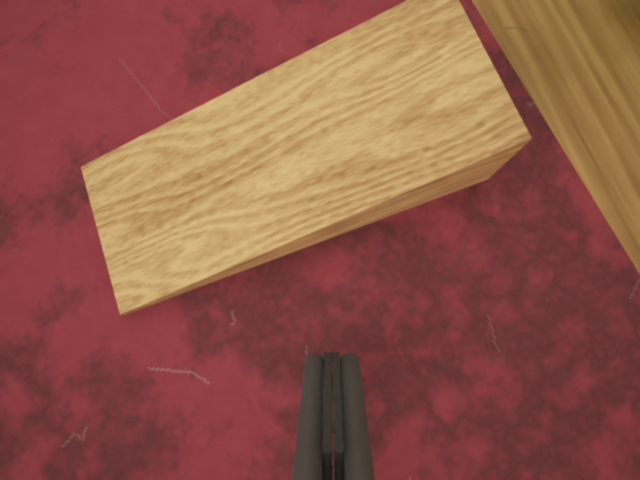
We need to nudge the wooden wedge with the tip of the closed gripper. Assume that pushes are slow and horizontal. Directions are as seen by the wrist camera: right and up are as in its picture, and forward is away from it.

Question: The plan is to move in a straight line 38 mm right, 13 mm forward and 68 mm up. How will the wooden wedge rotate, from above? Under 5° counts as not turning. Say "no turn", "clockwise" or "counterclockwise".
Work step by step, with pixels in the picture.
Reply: The push goes from (331, 370) to (456, 129).
In the picture, it goes mostly up.
The center of mass is at (330, 144).
The push's line passes right of the center of mass.
Pushing up, right of the center of mass, turns it counterclockwise.
Answer: counterclockwise
